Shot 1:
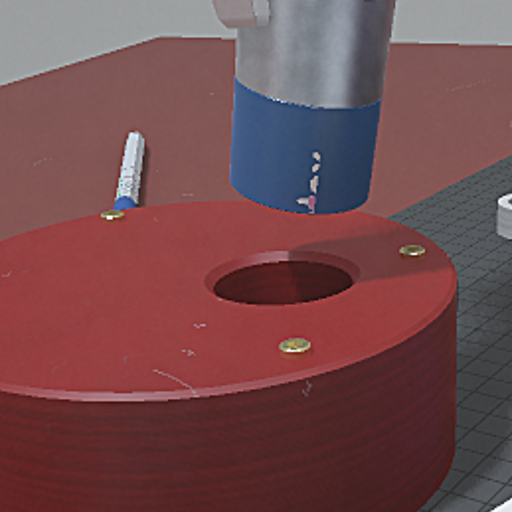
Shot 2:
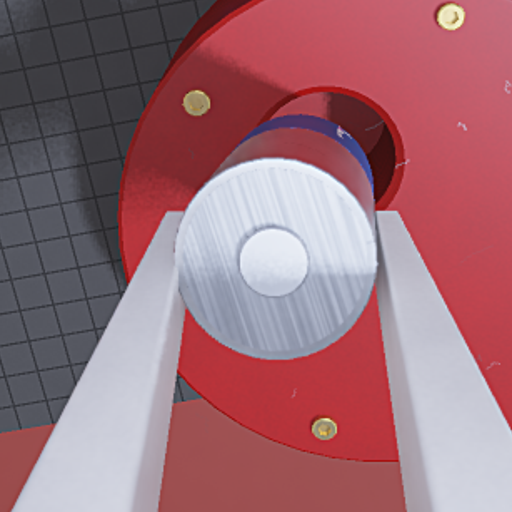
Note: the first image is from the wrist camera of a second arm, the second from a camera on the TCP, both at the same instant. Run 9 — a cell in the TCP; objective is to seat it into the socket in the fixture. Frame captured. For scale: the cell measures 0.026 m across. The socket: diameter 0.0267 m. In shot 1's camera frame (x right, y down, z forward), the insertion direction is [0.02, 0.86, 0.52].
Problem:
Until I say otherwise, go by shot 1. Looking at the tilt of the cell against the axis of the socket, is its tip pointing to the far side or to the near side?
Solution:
Far side

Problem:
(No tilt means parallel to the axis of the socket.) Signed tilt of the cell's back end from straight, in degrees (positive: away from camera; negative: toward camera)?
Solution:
-6°

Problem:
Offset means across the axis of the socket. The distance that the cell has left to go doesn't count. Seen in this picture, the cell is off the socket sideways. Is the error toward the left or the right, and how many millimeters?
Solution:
Toward the right, 4.4 mm

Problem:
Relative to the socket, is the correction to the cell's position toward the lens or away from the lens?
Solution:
Toward the lens

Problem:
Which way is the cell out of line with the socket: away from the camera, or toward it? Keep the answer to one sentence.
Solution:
It is out of line away from the camera.

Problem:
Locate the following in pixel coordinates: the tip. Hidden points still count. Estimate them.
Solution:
(299, 187)

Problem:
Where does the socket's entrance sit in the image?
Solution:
(282, 276)

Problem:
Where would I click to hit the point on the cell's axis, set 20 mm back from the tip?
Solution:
(310, 77)

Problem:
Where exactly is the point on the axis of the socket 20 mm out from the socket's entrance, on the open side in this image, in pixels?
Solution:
(274, 171)

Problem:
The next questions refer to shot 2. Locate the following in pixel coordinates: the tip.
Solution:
(298, 188)

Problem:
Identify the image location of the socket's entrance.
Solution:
(326, 162)

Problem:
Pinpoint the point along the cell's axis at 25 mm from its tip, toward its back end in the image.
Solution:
(288, 218)

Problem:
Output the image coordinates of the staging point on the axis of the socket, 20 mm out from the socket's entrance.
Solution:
(327, 201)

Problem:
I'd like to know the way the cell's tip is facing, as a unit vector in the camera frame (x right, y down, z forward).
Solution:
[0.05, -0.07, 1.00]

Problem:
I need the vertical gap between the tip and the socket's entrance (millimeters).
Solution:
16.2 mm

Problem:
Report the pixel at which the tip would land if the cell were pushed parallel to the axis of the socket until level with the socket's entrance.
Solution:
(300, 156)

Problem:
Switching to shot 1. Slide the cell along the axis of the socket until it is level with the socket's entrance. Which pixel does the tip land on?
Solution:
(305, 270)

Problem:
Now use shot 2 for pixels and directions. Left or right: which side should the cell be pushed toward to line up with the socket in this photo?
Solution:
right

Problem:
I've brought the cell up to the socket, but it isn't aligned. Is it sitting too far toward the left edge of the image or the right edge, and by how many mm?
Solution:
The left edge, 5.0 mm

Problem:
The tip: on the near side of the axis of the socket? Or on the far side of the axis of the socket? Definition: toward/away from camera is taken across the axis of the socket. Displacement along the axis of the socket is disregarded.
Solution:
Near side
